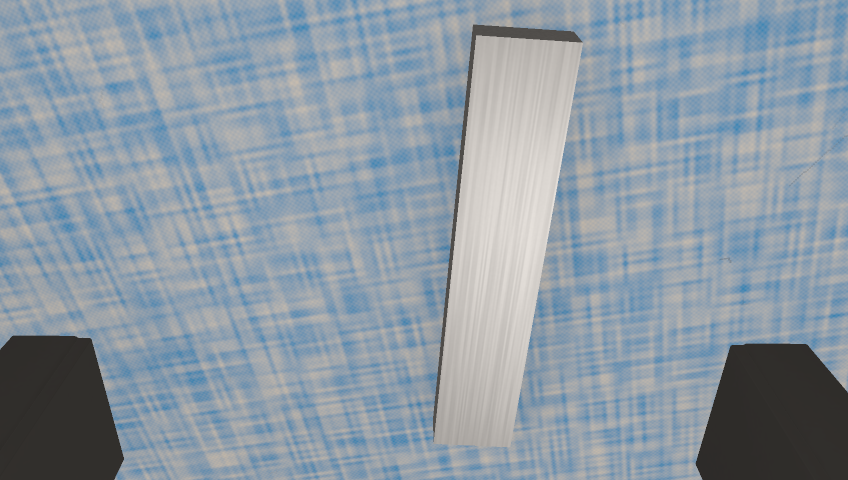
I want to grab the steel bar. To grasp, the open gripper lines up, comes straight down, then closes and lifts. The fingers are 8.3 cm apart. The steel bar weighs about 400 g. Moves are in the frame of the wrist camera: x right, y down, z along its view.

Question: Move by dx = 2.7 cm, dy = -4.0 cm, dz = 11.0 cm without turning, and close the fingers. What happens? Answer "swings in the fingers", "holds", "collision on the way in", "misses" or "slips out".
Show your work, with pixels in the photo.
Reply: Open fingertips: [370, 177] and [649, 181]
Their height above the table: 0.7 cm
Way in: clear.
The fingers overlap it by 0.6 cm from their tips.
Width at the pads: 2.8 cm
Once gripped, the pads press on it head-on.
Weight: about 400 g
Center of mass: [494, 265], 3.0 cm horizontally from the middle of where it's gripped
The pads can hold that.
Answer: holds

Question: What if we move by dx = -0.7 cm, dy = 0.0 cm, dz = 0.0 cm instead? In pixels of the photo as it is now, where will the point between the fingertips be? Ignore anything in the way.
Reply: [358, 403]

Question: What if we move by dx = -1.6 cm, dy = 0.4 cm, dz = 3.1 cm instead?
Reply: [328, 385]
